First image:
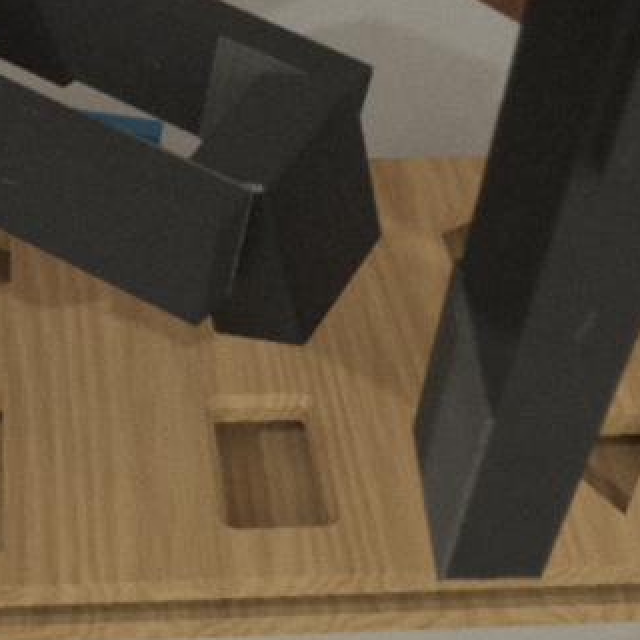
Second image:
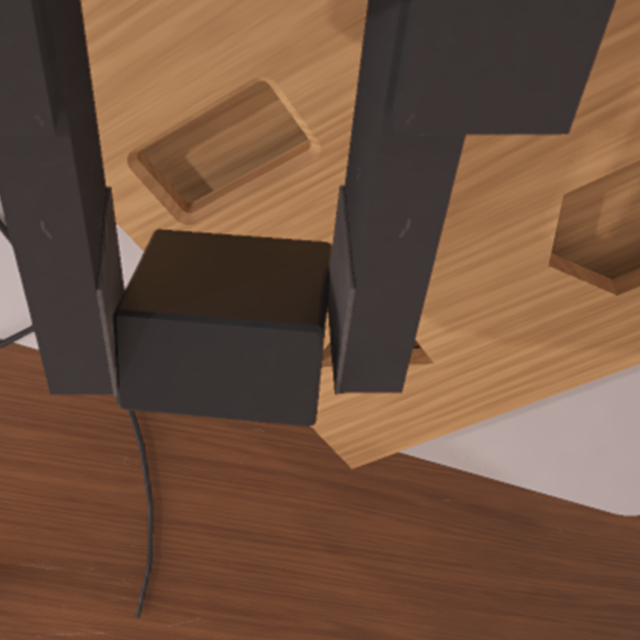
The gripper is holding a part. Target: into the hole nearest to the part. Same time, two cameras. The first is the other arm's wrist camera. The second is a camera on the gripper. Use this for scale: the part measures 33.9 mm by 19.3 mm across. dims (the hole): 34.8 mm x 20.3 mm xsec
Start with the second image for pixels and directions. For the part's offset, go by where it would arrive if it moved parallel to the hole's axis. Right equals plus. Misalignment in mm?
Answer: 5.0 mm

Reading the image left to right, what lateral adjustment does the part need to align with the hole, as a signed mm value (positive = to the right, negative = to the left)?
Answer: -5.0 mm

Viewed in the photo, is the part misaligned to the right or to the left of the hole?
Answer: Right

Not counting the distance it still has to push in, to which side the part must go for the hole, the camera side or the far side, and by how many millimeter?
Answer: To the far side, 0.7 mm.

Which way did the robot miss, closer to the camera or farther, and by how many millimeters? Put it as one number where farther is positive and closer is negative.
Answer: -0.7 mm

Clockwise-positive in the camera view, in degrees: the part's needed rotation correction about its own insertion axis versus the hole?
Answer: -35°

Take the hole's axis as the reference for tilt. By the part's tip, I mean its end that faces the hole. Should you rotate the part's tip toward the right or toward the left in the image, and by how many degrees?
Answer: Toward the left, 6°

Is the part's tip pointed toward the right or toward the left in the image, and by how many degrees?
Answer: Toward the right, 6°

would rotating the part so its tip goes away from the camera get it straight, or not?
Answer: no

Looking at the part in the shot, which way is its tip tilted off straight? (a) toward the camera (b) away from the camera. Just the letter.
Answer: b
